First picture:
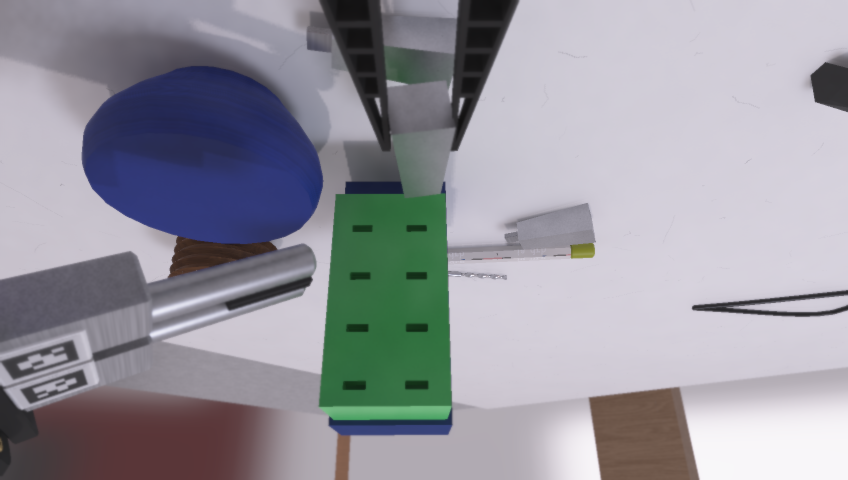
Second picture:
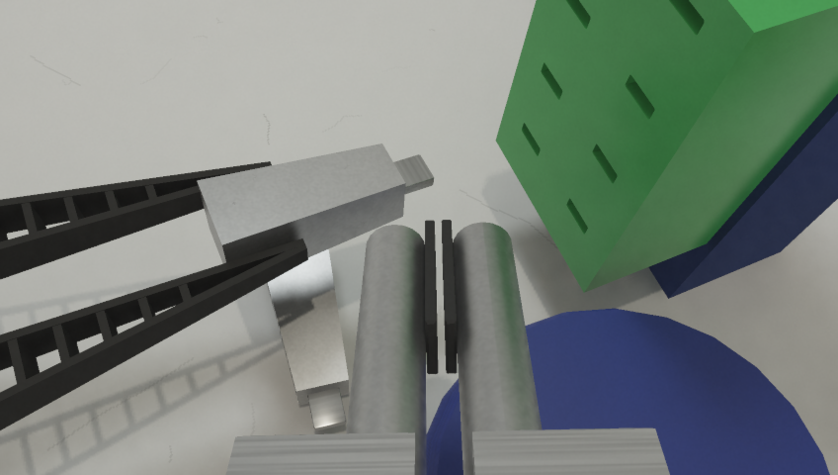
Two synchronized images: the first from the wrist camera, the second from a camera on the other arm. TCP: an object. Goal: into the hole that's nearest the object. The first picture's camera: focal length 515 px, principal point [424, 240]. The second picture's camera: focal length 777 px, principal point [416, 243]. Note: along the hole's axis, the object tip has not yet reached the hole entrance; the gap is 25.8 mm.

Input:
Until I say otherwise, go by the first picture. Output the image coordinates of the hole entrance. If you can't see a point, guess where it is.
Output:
[416, 228]
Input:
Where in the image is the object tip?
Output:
[420, 193]
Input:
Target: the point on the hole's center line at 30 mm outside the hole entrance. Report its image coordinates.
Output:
[415, 188]
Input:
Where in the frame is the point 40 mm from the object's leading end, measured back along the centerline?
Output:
[419, 125]
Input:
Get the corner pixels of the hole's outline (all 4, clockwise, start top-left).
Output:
[406, 224], [426, 224], [426, 231], [406, 231]
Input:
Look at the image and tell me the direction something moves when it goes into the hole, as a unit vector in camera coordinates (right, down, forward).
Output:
[0.00, 0.44, 0.90]
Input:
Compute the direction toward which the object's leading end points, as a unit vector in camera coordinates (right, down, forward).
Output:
[0.00, 0.41, 0.91]
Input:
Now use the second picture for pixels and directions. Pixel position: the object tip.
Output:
[426, 169]
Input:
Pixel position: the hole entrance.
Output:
[530, 139]
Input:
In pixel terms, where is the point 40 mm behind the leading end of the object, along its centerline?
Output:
[255, 223]
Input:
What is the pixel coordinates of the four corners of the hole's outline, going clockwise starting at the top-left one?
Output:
[524, 122], [540, 149], [537, 157], [521, 130]
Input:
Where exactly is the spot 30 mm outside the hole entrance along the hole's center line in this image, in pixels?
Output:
[412, 179]
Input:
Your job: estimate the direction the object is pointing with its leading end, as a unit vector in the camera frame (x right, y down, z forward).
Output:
[0.90, -0.31, 0.29]
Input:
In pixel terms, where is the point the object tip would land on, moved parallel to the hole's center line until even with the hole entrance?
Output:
[526, 136]
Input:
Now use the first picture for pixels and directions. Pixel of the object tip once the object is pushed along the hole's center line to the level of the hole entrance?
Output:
[420, 226]
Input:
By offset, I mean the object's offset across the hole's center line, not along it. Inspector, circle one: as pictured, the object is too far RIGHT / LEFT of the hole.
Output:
Right
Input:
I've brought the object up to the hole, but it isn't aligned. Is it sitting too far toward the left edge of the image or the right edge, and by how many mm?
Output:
The right edge, 1.6 mm
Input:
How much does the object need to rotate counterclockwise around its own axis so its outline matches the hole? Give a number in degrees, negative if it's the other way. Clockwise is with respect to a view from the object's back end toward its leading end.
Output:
-8
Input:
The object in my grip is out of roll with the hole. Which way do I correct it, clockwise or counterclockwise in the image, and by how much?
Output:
Clockwise, by 8°.
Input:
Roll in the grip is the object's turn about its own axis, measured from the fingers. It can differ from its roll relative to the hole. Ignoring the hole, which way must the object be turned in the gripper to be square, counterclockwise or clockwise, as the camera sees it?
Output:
It must be turned clockwise in the gripper.
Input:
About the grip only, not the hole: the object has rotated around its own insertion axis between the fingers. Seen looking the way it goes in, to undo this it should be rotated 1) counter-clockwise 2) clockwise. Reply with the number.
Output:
2
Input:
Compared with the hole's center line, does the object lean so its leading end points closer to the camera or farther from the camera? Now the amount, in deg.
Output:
farther, 2°
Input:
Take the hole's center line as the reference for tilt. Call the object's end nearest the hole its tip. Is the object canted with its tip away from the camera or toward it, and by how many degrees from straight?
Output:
Tip away from the camera, 2°
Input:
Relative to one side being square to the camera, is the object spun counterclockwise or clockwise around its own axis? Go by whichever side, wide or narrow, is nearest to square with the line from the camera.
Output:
counterclockwise
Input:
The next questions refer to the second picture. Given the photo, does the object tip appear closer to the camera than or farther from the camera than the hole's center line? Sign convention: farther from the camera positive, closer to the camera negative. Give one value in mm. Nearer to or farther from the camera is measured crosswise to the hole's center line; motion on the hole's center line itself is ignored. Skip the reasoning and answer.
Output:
1.4
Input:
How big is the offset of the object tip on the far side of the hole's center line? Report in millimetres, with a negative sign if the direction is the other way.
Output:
1.4
